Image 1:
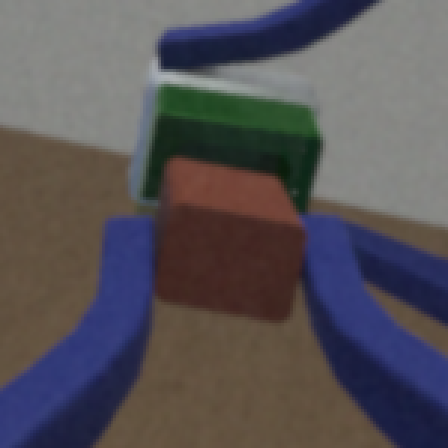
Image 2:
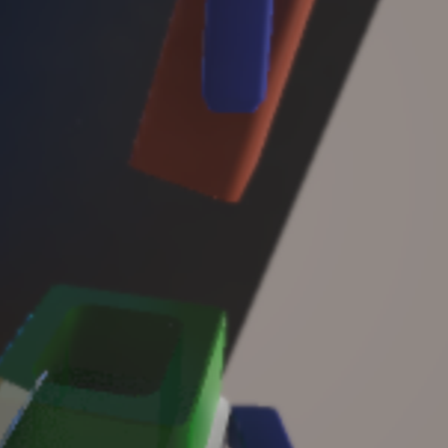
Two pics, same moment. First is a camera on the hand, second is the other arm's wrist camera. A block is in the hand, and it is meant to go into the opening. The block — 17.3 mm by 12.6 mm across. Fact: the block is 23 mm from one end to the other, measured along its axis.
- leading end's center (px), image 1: (217, 209)
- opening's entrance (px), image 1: (228, 187)
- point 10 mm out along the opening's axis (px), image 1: (232, 218)
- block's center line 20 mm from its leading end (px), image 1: (228, 255)
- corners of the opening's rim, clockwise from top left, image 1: (179, 139), (294, 156), (276, 234), (164, 217)
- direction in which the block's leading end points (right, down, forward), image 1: [-0.06, -0.05, 1.00]
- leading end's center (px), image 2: (195, 162)
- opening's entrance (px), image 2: (111, 346)
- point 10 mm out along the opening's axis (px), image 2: (112, 271)
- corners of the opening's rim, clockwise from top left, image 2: (74, 301), (187, 317), (155, 400), (25, 378)
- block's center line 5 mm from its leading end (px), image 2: (208, 123)
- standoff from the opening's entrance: 23 mm
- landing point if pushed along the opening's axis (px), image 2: (186, 337)
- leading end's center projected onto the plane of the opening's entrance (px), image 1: (209, 139)
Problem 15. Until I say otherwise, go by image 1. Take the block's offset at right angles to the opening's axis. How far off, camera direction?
9 mm too close to the camera.
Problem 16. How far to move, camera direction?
9 mm away from the camera.
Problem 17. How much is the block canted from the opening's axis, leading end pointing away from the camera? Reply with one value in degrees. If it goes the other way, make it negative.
14
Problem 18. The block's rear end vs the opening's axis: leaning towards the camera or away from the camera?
towards
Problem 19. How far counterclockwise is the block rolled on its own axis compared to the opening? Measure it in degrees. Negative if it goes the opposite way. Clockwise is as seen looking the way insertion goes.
-2
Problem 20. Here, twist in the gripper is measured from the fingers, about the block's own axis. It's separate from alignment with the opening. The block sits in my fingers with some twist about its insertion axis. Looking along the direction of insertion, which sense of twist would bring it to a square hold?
Counterclockwise
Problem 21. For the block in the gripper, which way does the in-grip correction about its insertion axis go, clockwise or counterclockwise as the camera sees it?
counterclockwise
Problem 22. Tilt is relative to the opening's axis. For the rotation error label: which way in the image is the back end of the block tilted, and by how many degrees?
Right, 3°
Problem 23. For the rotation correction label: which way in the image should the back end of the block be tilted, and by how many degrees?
Left, 3°
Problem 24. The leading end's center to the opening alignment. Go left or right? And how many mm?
right, 2 mm
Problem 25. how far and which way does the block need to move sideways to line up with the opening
2 mm right
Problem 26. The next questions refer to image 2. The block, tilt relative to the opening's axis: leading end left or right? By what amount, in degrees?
left, 14°
